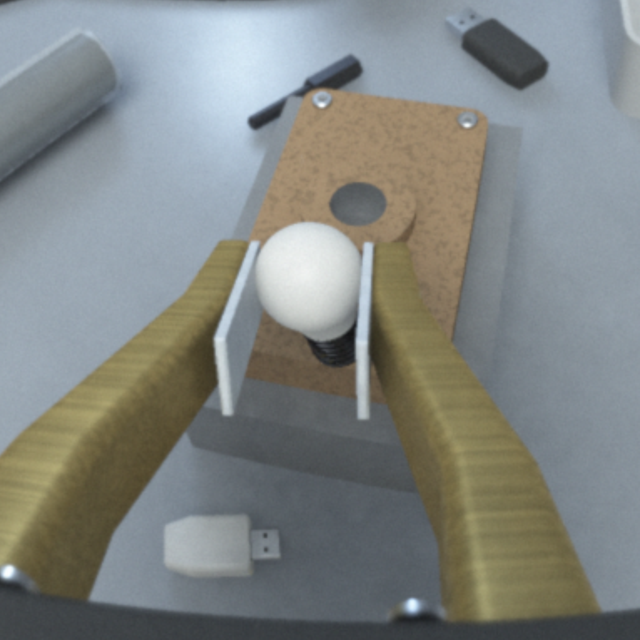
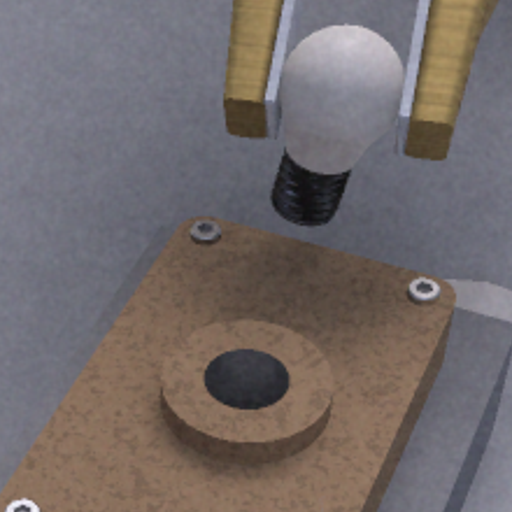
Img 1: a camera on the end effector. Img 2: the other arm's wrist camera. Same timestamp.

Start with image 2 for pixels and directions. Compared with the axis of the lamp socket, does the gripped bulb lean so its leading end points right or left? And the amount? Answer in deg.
Left, 10°

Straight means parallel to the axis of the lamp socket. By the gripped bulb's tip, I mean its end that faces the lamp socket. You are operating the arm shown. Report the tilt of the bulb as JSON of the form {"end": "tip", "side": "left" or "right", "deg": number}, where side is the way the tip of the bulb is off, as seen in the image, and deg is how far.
{"end": "tip", "side": "left", "deg": 10}

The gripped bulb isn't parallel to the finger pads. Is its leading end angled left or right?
Left

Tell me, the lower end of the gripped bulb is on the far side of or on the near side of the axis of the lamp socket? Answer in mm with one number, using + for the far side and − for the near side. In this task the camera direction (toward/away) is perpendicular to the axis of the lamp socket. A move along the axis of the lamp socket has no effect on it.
39.6

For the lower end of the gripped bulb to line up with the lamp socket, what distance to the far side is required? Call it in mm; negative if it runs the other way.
-39.6
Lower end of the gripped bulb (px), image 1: (340, 343)
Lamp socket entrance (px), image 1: (358, 203)
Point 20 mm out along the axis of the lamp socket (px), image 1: (355, 145)
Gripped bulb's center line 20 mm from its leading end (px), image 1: (316, 291)
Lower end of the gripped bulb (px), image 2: (302, 205)
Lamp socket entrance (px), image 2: (246, 378)
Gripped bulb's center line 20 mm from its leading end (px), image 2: (333, 112)
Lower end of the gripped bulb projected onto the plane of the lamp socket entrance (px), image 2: (301, 221)
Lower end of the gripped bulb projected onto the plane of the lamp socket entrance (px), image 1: (341, 352)

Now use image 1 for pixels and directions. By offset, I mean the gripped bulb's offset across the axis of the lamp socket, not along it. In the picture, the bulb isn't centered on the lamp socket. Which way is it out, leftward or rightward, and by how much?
Leftward, 6.0 mm

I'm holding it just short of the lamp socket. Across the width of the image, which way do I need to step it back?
To the right.
